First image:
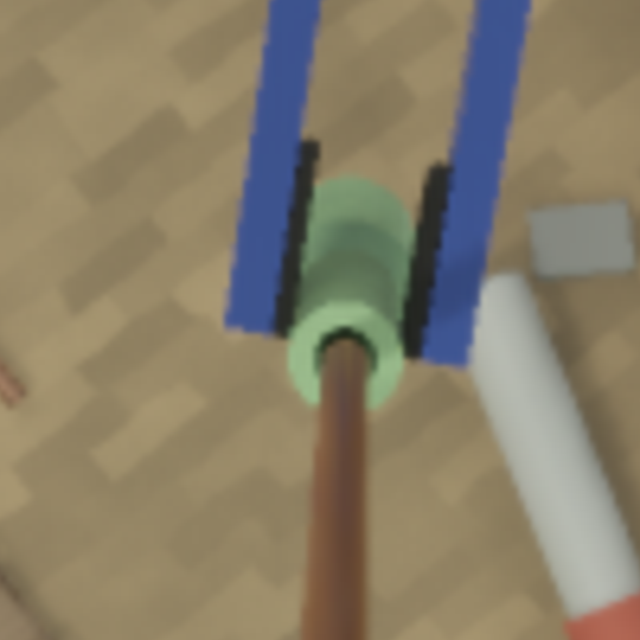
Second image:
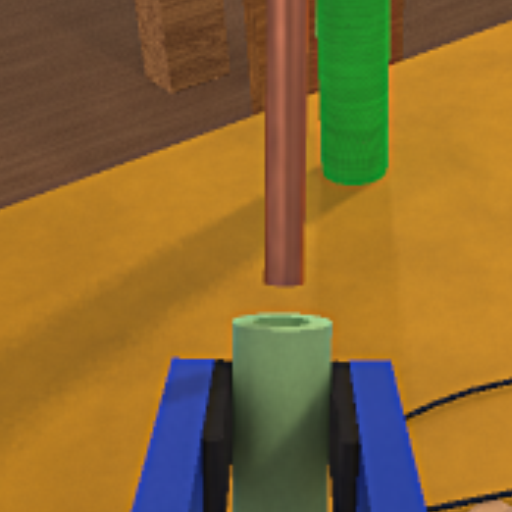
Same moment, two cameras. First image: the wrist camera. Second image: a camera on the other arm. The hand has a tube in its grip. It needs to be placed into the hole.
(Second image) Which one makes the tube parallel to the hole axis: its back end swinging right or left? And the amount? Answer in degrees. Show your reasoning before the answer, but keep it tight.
Leading end at (284, 283)
30 mm back along its center line: (287, 34)
If it were straight, that would be at (287, 34)
The difference has a component of 0.0 px right
At about 8.36 px/mm, that's 0.0 / 8.36 = 0.0 mm
Its back end leans asin(0.0 / 30) = 0° that way
Final answer: 0°

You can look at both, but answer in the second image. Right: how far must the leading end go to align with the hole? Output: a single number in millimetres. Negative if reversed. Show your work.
Leading end at (284, 283), hole at (282, 321)
Gap along the axis ≈ 5.0 mm
Pushed straight in, it lands at (283, 322)
Its miss has a component of 1.2 px right
Scale that way ≈ 7.83 px/mm
Offset = 1.2 / 7.83 = 0.2 mm
Final answer: -0.2
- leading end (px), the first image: (344, 362)
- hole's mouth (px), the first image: (345, 360)
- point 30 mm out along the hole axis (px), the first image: (342, 431)
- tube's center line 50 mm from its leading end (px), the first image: (339, 496)
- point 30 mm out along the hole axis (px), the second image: (285, 78)
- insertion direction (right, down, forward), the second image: [-0.02, 0.98, 0.22]
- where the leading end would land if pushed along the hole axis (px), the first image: (345, 352)
